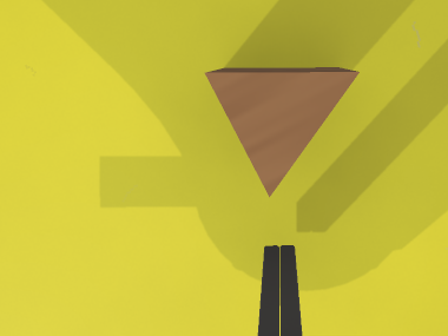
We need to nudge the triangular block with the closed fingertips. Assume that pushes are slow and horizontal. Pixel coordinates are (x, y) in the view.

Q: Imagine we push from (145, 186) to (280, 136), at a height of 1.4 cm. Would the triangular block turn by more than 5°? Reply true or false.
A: true
